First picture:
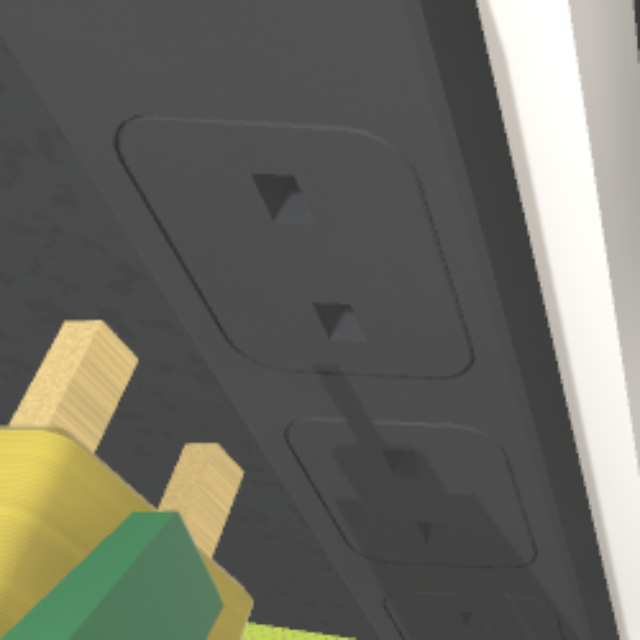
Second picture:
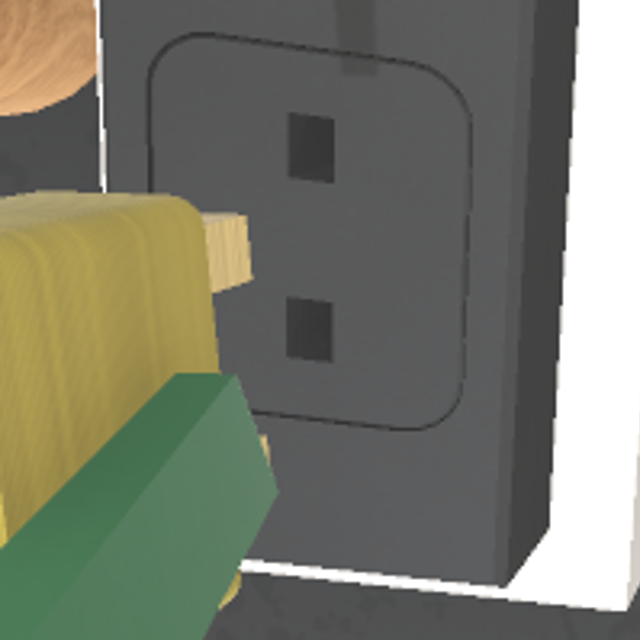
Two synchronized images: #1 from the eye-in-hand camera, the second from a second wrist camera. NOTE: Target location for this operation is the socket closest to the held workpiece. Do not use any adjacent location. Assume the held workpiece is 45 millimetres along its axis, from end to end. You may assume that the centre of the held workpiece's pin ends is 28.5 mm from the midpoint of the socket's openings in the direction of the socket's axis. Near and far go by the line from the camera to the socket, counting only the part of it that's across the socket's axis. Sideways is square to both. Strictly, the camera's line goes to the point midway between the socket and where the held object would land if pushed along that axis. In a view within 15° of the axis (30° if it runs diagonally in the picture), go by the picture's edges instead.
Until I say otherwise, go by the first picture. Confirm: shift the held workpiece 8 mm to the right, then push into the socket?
Not yet. Turn the held workpiece 6° clockwise, as seen from its rear end. Then make that move, and guide it straight in.
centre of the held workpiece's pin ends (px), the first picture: (164, 400)
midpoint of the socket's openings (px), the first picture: (313, 264)
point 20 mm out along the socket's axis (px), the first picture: (264, 376)
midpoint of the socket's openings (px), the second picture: (310, 240)
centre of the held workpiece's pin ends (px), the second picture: (241, 357)
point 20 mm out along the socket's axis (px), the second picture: (217, 279)
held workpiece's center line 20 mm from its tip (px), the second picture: (111, 415)
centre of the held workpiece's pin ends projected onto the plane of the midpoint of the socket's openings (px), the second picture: (368, 288)
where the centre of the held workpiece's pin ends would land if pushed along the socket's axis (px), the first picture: (249, 234)
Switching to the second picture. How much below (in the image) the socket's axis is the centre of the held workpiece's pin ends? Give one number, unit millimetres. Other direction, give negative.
+8
